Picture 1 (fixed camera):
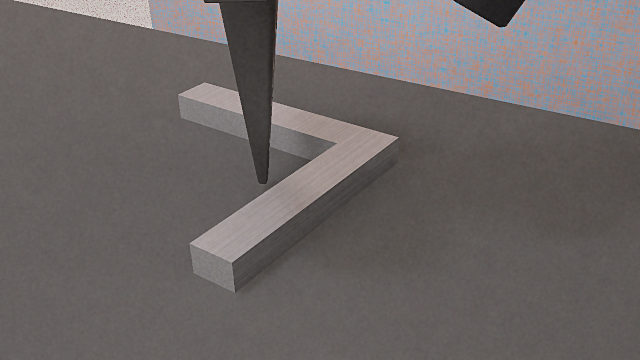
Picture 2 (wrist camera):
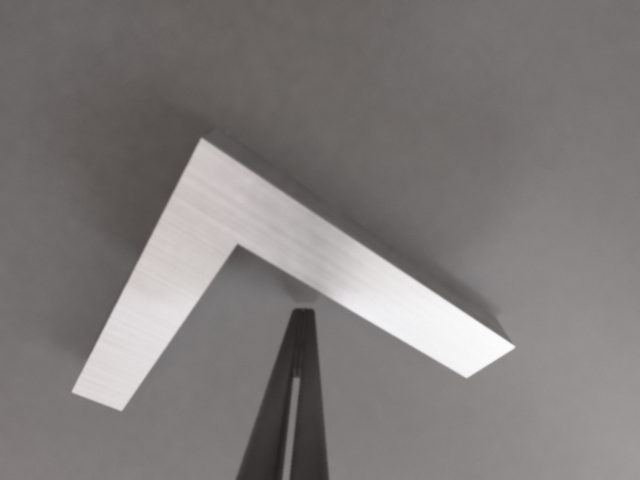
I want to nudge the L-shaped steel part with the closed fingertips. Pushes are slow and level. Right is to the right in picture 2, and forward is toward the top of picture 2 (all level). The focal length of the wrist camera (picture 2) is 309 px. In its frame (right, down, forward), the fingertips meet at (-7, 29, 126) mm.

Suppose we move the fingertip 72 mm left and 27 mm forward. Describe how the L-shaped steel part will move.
It slides along with almost no turn.

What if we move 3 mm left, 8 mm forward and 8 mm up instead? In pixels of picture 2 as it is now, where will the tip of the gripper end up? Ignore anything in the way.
(293, 310)

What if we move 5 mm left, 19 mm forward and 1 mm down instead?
(289, 273)
